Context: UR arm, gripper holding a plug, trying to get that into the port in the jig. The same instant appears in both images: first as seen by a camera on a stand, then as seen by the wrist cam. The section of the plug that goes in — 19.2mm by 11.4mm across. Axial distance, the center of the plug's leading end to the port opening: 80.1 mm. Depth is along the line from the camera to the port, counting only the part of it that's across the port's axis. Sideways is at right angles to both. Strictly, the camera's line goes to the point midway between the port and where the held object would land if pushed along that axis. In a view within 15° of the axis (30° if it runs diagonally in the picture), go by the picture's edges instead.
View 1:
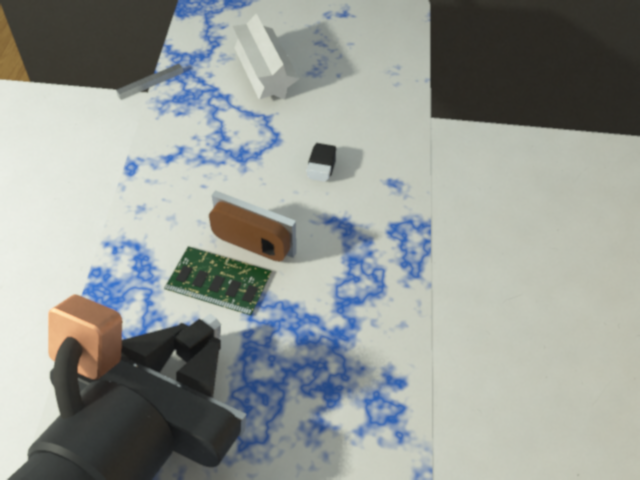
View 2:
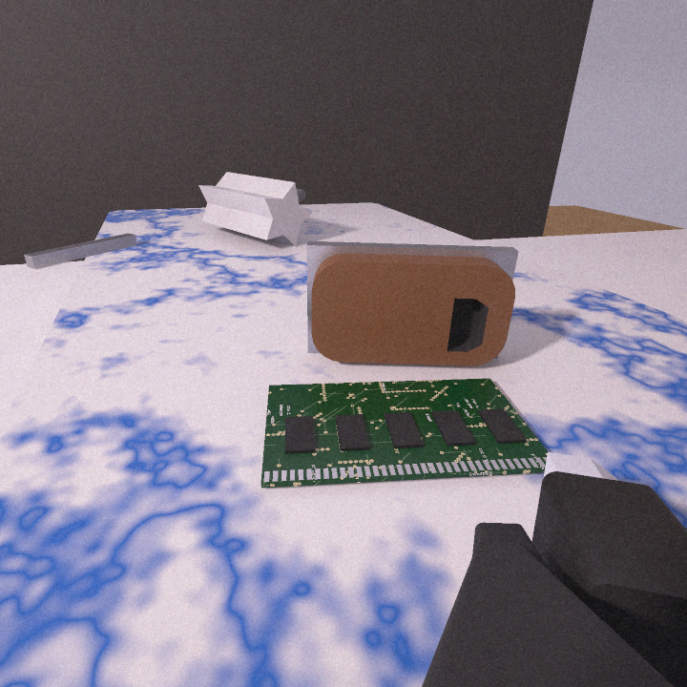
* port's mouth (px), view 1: (267, 247)
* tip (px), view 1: (215, 326)
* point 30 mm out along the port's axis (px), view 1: (249, 275)
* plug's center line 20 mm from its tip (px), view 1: (195, 341)
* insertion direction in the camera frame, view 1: [0.44, -0.71, 0.55]
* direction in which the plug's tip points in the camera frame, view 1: [0.62, -0.46, 0.64]
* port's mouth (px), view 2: (467, 326)
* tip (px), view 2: (573, 505)
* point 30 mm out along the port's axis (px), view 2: (493, 369)
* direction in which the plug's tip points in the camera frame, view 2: [0.23, -0.21, 0.95]
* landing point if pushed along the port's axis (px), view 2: (467, 326)
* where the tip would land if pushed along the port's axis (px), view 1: (267, 247)
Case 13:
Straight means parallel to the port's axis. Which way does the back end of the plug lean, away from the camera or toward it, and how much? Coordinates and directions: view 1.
Toward the camera, 7 degrees.
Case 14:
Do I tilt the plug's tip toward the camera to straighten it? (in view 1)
Yes.
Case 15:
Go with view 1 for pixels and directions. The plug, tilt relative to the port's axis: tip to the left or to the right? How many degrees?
right, 17°
